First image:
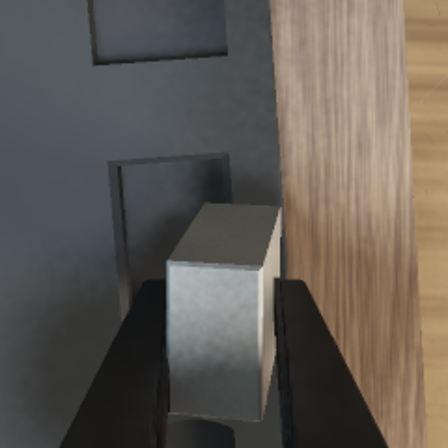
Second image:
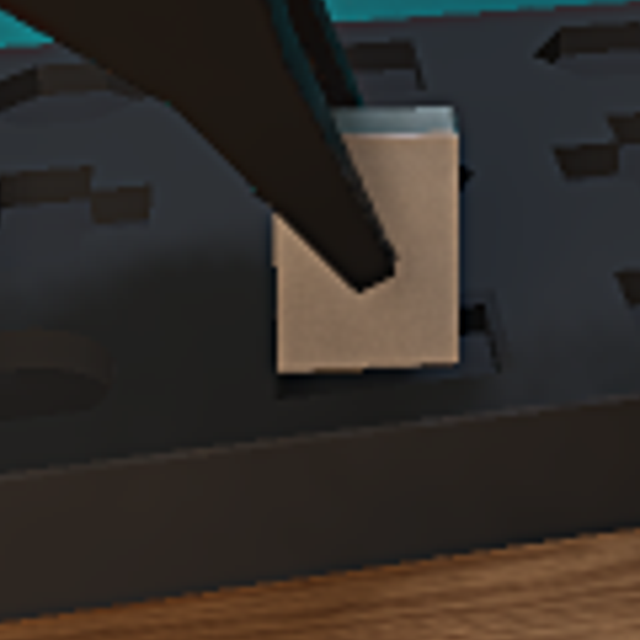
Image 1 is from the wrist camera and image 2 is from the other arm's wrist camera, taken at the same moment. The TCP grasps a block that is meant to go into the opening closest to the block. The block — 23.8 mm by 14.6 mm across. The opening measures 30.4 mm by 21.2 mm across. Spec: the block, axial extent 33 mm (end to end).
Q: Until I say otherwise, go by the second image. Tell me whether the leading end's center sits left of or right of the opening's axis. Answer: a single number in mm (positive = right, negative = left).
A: -3.1

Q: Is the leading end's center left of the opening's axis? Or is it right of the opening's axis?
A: Left

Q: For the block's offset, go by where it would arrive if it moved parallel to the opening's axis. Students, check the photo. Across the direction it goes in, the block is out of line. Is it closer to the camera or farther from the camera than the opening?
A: Closer

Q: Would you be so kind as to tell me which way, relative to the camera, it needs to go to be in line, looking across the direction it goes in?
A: Away from the camera

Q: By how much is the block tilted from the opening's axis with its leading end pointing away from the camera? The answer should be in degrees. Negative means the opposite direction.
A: -9

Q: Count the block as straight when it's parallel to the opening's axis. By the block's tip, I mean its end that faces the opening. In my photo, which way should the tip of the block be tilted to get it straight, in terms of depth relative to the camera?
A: Away from the camera

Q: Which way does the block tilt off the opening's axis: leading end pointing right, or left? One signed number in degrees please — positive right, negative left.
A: -2

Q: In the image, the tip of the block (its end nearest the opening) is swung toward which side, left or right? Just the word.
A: left

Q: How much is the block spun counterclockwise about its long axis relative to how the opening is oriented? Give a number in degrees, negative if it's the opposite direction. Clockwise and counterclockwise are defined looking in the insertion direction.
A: -4

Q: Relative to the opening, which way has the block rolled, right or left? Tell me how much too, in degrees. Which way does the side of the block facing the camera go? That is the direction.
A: Left, 4°
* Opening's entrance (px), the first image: (174,238)
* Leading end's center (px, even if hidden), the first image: (242,264)
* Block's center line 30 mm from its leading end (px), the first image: (216,334)
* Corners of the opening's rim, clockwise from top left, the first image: (116,168), (221,160), (232,306), (128,314)
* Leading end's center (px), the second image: (368,350)
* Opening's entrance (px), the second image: (390,341)
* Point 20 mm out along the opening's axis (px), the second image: (385,218)
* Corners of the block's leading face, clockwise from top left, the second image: (286,336), (449,329), (453,364), (281,373)
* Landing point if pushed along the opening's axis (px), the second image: (370,392)
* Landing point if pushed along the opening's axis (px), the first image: (241,251)
